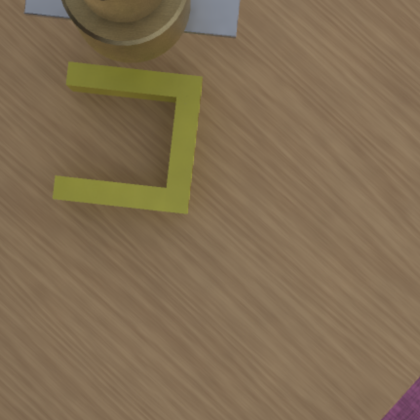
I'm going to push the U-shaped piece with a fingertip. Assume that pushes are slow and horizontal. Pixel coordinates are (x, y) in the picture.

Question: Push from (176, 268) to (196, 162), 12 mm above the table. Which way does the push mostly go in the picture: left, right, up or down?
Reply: up

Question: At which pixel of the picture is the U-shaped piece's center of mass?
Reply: (143, 141)

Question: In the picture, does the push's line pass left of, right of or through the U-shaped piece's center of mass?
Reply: Right of it

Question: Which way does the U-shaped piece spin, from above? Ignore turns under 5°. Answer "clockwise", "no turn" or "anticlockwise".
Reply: anticlockwise
